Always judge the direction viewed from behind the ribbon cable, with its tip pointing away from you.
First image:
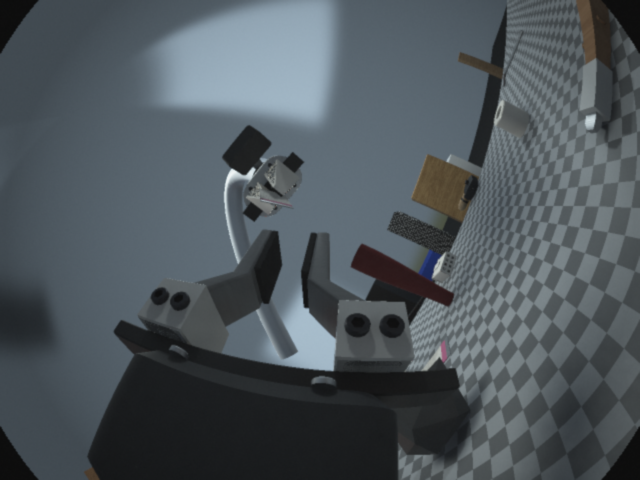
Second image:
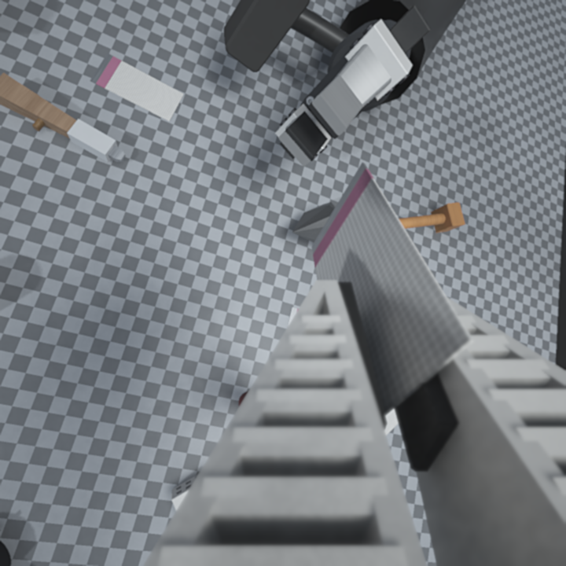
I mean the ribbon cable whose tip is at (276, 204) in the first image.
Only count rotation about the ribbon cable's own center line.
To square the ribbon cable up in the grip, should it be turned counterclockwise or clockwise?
Counterclockwise
